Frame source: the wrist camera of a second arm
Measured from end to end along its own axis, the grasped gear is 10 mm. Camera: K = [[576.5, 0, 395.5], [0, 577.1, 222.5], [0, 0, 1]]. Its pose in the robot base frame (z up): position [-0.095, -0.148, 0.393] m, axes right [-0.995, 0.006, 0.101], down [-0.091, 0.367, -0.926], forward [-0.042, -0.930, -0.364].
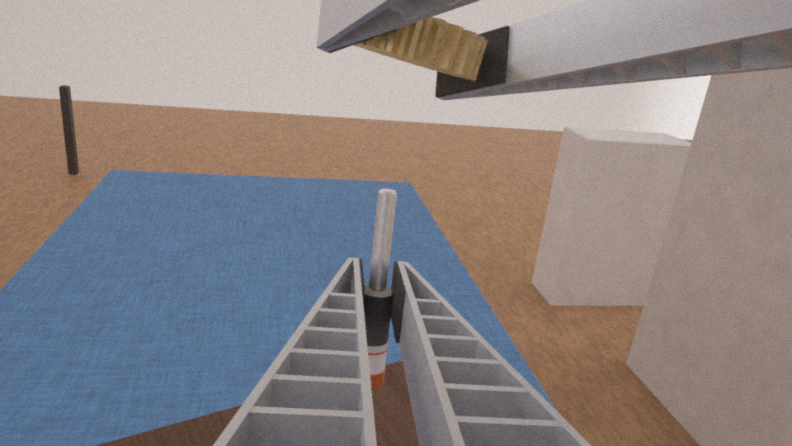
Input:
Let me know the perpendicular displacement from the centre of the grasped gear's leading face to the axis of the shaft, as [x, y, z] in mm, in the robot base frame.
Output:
[0.3, -3.5, -0.5]
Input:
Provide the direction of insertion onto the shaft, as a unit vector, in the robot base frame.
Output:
[0.01, 0.13, -0.99]
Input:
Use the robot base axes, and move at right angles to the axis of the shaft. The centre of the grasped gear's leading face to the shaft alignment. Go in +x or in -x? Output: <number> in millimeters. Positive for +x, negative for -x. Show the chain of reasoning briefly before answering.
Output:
Move right ≈ -0.4 mm, along [-1.00, 0.03, -0.01]
Move away from the camera ≈ 3.5 mm, along [-0.03, -0.99, -0.13]
x: -0.4 × -1.0 + 3.5 × -0.03 = 0.3 mm
=> 0.3
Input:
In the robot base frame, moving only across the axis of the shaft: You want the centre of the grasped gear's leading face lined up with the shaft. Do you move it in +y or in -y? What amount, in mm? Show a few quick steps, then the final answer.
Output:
Move right ≈ -0.4 mm, along [-1.00, 0.03, -0.01]
Move away from the camera ≈ 3.5 mm, along [-0.03, -0.99, -0.13]
y: -0.4 × 0.03 + 3.5 × -0.99 = -3.5 mm
=> 3.5 mm -y
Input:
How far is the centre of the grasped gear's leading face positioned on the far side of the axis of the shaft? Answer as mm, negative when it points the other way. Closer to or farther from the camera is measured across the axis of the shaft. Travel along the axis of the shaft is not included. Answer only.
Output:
-3.5
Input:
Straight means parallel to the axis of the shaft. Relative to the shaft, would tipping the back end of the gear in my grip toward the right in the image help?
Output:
No
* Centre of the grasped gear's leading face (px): [403, 59]
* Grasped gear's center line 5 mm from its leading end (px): [409, 39]
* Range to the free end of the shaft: 15.9 cm
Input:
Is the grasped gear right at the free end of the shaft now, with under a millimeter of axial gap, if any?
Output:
No
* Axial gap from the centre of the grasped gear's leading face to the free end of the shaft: 34.9 mm
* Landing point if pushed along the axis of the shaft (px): [389, 192]
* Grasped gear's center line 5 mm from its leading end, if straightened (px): [406, 38]
